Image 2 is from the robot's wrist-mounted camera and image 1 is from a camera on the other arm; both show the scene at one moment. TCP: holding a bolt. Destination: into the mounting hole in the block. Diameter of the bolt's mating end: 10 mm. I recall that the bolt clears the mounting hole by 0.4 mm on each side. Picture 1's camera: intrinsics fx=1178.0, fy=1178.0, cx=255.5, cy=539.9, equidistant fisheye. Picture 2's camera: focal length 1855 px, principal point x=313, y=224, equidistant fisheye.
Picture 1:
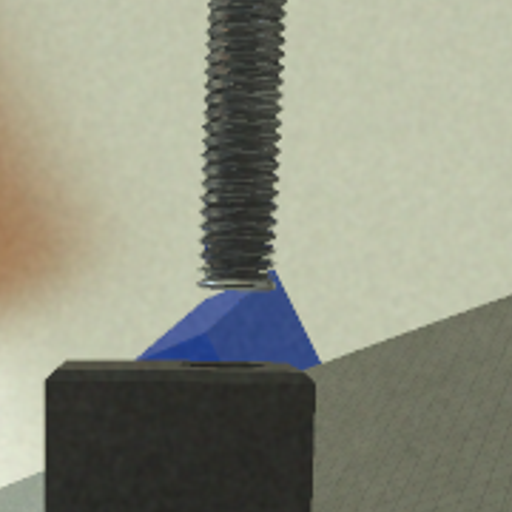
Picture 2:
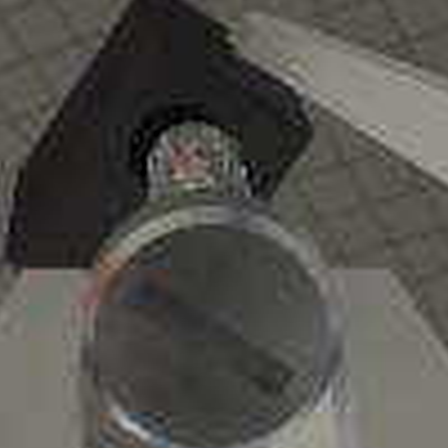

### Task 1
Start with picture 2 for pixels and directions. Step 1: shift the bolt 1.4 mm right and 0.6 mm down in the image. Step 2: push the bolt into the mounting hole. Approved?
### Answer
Not yet. That move goes the wrong way. Tilt the bolt's rear end 2° down in the image, pivoting on its tip. Shift the bolt 1.4 mm left and 0.6 mm down in the image. Then push it straight in.
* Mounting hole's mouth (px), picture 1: x=223, y=364
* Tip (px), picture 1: x=236, y=288
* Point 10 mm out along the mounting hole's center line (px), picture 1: x=225, y=284
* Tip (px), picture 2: x=195, y=167
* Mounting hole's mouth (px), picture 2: x=178, y=152
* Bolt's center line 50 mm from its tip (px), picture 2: x=207, y=299
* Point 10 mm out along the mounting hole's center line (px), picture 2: x=182, y=174
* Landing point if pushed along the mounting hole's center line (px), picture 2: x=190, y=146
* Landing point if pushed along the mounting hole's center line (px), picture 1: x=234, y=365
